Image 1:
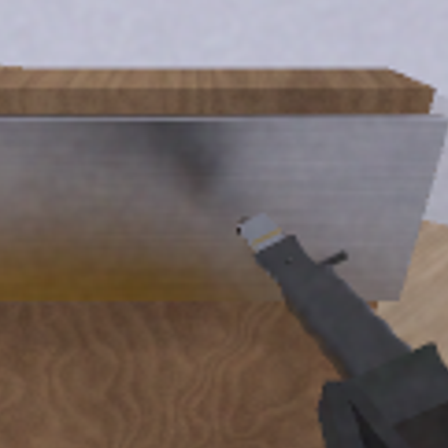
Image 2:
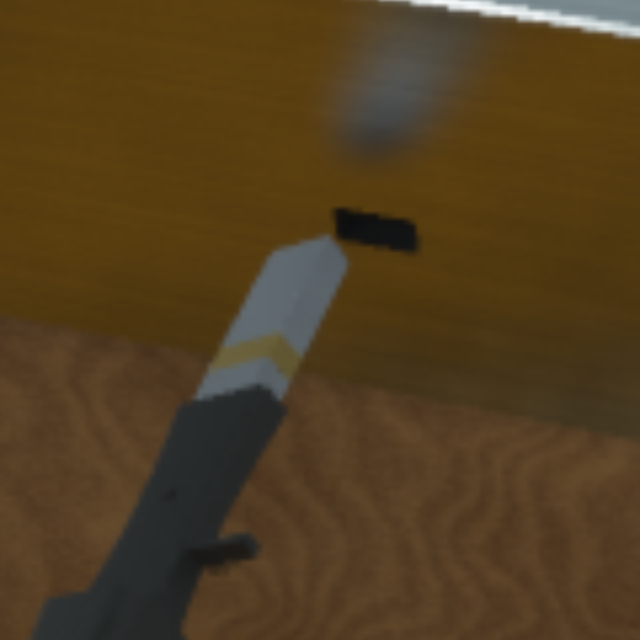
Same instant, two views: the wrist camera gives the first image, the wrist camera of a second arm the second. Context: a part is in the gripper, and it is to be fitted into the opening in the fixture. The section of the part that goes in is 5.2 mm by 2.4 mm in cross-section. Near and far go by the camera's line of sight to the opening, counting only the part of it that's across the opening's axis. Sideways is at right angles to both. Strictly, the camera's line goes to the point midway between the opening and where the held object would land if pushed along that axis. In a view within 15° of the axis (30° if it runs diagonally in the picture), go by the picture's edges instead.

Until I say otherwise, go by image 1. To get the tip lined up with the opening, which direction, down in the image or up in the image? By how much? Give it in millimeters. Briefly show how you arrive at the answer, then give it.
Tip at [252, 223], opening at [252, 226]
Gap along the axis ≈ 5.4 mm
Pushed straight in, it lands at [244, 214]
Its miss has a component of 12.9 px up in the image
Scale that way ≈ 4.91 px/mm
Offset = 12.9 / 4.91 = 2.6 mm
So: down, 2.6 mm
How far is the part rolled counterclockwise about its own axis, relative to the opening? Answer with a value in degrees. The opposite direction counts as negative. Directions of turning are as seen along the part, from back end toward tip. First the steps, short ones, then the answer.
Across its tip, its midline runs from [241, 229] to [263, 217]
Matched to the opening, that would run from [241, 223] to [263, 223]
So it's rolled about 31° counterclockwise
So: 31
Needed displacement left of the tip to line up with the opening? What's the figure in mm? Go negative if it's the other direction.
-2.1
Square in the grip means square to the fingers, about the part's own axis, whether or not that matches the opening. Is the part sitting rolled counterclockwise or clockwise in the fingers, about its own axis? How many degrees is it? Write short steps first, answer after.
Across its tip, its midline runs from [241, 229] to [263, 217]
Square in the fingers, that would run from [241, 223] to [263, 223]
So it's rolled about 31° counterclockwise
So: counterclockwise, 31°
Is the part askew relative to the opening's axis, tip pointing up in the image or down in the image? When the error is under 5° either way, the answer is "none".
none
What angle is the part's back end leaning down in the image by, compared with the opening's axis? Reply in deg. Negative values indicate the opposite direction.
0
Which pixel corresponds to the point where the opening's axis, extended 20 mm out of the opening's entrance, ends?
[286, 265]
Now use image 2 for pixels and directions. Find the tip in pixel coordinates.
[312, 253]
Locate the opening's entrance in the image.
[375, 230]
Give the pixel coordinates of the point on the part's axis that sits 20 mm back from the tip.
[194, 485]
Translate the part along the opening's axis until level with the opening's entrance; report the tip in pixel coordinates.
[341, 196]
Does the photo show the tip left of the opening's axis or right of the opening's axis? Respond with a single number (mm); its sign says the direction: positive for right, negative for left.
-3.0
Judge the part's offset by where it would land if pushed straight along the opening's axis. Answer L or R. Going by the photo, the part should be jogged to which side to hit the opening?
R
